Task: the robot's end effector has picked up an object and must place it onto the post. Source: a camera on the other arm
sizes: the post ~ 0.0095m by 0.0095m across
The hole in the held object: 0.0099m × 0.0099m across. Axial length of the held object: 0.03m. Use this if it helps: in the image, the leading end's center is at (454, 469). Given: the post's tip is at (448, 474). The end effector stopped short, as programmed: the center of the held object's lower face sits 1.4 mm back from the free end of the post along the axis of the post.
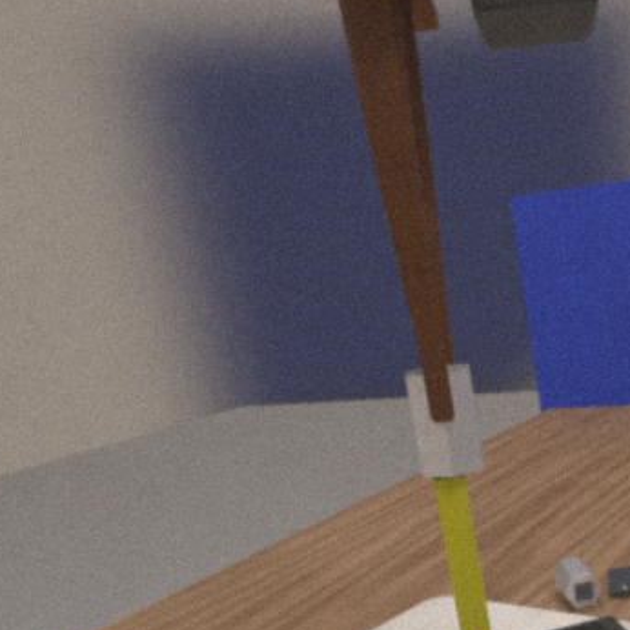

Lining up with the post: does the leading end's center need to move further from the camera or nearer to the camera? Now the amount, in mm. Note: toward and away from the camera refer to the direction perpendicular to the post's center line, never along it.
Can't tell exactly from this view: somewhere between 2.0 mm nearer and 9.0 mm further. I'd look again from closer, or from another side.
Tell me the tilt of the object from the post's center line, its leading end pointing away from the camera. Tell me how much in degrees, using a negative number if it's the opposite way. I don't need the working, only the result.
0.6
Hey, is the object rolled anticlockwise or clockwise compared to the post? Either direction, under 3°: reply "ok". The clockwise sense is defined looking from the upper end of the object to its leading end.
Clockwise
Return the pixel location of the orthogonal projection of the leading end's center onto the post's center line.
(447, 470)
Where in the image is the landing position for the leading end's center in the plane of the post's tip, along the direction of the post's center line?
(455, 473)
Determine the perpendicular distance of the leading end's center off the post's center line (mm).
2.2 mm
